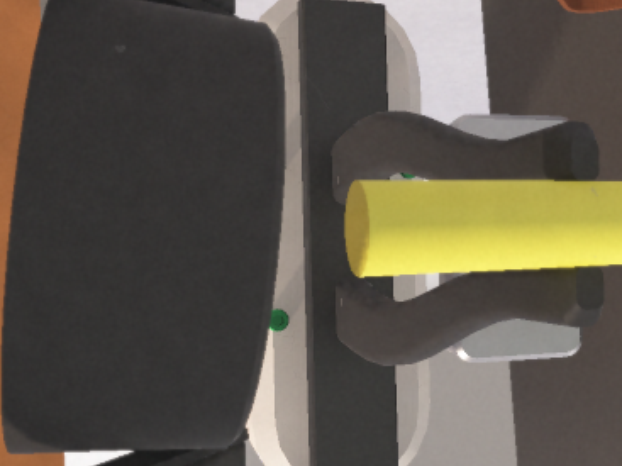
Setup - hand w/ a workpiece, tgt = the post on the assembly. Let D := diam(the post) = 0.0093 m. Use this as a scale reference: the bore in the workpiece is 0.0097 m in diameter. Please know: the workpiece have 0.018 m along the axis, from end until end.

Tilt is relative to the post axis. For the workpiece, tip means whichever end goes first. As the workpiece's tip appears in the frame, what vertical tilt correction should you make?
Tip tilted up
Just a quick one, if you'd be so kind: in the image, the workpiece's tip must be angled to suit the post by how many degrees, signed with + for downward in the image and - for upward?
-6.0°
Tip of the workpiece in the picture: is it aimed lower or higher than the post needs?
lower
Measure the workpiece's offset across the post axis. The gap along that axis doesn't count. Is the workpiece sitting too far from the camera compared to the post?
Yes
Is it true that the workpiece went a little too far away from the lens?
Yes
